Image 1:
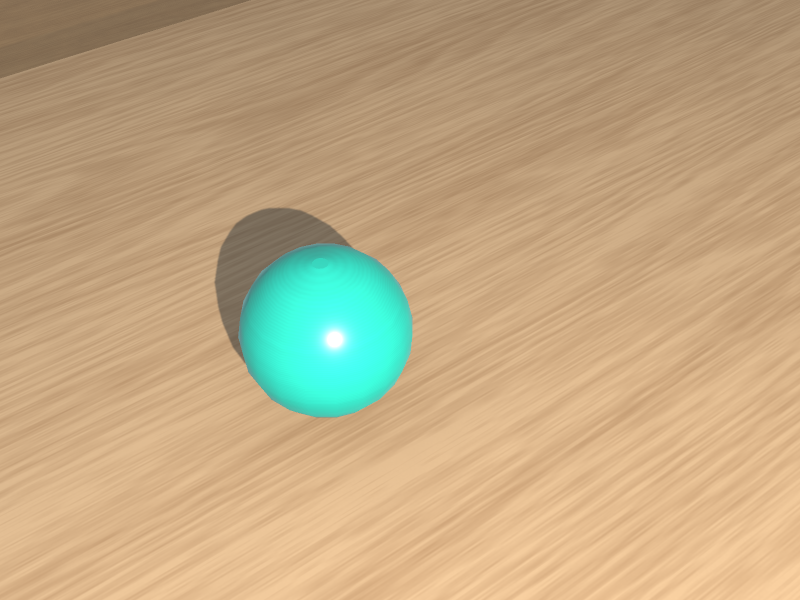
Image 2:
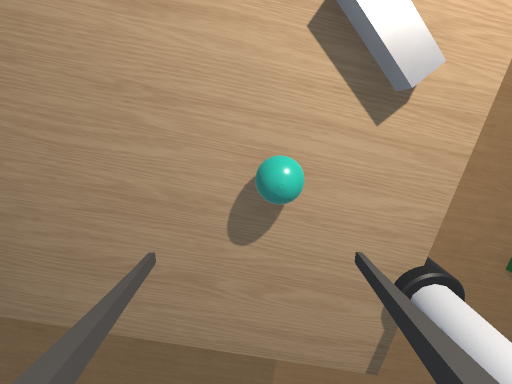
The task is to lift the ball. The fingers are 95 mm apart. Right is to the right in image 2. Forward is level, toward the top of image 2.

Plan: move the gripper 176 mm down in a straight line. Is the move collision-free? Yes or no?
No
